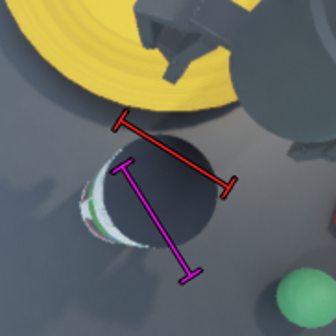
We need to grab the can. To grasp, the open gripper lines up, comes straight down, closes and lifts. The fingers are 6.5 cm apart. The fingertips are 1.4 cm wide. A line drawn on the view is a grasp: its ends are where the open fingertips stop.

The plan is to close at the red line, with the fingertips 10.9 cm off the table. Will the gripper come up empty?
Yes.
